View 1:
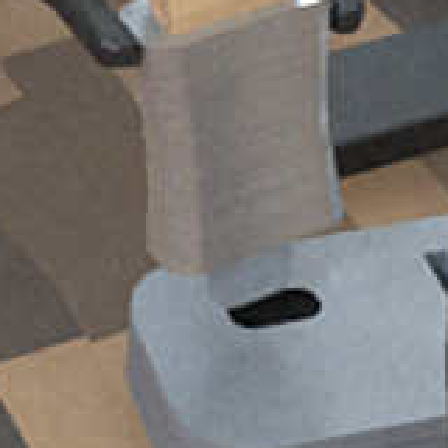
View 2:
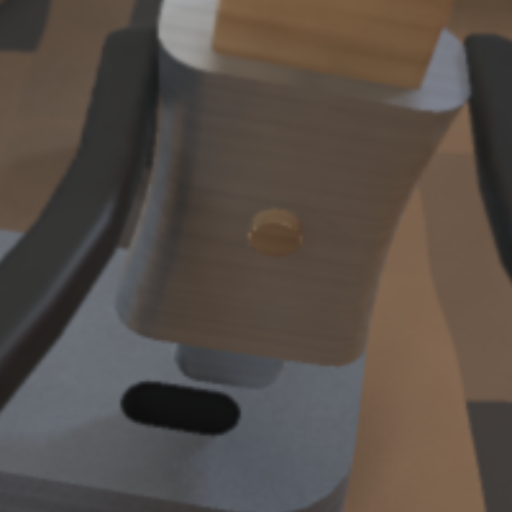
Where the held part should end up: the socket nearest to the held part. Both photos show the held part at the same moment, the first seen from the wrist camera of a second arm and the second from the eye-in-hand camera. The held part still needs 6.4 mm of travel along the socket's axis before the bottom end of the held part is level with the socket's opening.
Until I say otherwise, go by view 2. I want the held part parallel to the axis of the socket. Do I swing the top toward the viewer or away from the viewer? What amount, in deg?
away, 7°

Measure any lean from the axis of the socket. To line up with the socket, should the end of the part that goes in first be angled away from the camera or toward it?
toward

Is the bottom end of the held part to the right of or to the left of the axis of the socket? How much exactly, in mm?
right, 5.2 mm

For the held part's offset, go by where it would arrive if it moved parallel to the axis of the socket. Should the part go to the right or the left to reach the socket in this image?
The left

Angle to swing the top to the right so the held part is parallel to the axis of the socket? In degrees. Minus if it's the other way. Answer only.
-7

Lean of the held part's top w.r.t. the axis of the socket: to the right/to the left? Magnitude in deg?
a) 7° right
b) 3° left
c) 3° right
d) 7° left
a

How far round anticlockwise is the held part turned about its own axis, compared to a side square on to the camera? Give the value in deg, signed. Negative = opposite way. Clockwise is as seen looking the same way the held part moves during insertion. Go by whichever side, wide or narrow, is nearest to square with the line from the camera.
9

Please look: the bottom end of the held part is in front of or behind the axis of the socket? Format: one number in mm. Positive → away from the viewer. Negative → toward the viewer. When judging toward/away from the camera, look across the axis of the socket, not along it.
0.8

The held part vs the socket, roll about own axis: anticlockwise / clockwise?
anticlockwise
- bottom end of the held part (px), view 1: (250, 289)
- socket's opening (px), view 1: (274, 308)
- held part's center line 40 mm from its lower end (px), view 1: (231, 58)
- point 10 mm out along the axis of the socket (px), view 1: (281, 258)
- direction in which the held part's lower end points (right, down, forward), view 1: [0.12, 0.76, 0.64]
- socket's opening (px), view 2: (180, 407)
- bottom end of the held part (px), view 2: (226, 367)
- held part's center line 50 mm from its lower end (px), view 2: (319, 36)
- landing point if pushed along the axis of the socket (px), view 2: (223, 404)
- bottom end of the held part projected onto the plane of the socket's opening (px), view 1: (246, 320)
